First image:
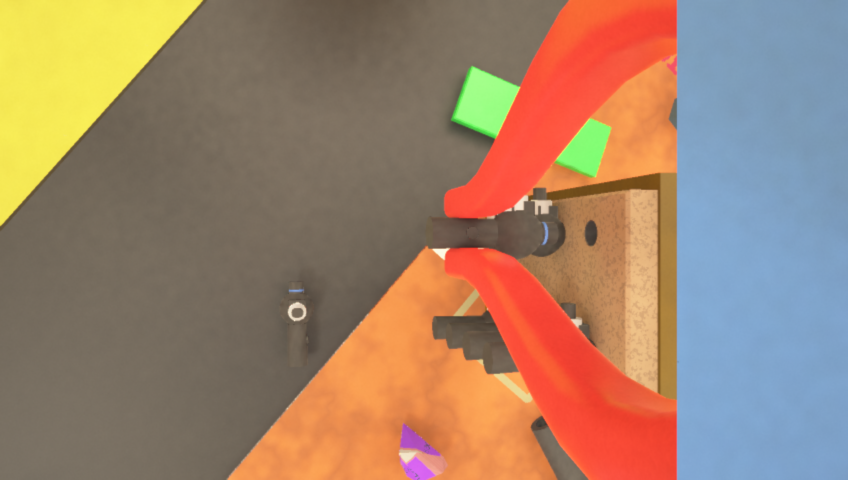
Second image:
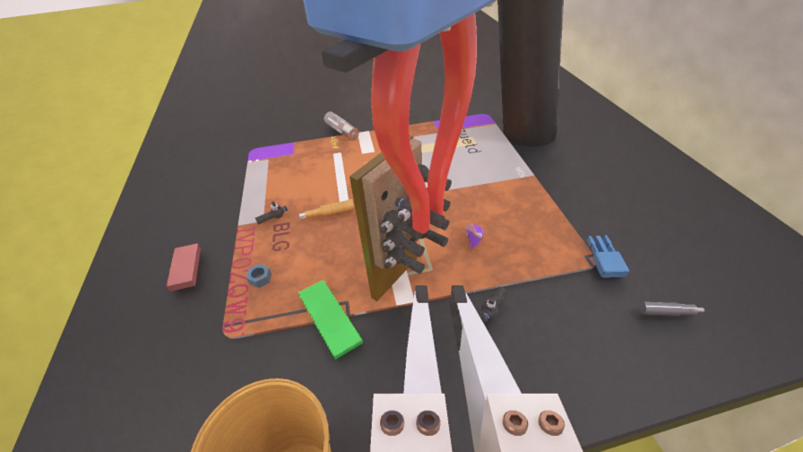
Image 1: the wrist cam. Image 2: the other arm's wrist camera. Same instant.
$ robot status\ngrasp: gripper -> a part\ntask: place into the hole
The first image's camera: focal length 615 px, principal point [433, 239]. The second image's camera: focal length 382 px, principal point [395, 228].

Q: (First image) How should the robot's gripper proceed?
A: It's lined up and straight, so slide it straight in.
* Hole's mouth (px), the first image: [590, 233]
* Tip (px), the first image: [554, 233]
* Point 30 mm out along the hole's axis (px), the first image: [489, 233]
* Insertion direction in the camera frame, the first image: [0.97, 0.00, 0.24]
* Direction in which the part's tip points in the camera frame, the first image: [0.97, 0.00, 0.24]
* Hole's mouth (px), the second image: [384, 195]
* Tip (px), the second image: [397, 201]
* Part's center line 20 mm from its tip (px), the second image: [421, 212]
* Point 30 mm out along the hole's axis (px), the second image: [420, 212]
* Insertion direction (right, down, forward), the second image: [-0.79, -0.40, 0.47]
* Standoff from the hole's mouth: 11.2 mm
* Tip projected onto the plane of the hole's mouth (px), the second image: [384, 195]
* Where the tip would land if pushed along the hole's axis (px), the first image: [590, 233]
